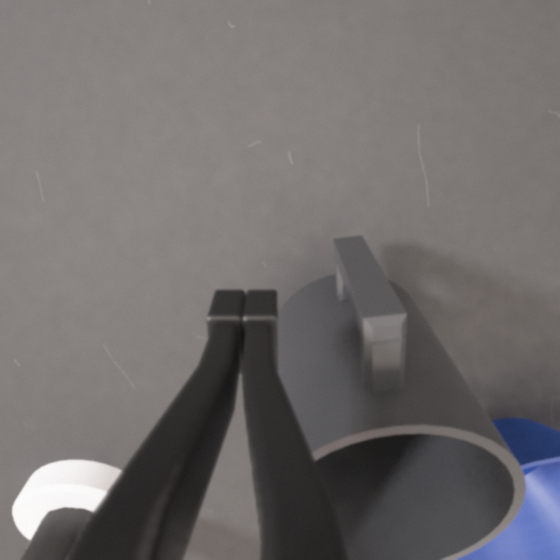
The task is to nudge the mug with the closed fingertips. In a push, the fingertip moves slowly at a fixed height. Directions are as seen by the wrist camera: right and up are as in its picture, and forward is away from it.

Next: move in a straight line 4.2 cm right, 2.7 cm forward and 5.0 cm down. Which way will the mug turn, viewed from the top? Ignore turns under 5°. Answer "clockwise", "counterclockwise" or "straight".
straight

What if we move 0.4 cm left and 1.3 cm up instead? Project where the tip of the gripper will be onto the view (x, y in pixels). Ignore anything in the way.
(233, 271)

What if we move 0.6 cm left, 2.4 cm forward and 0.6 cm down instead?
(236, 324)

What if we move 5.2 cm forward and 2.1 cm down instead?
(258, 351)

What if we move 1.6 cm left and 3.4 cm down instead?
(193, 432)
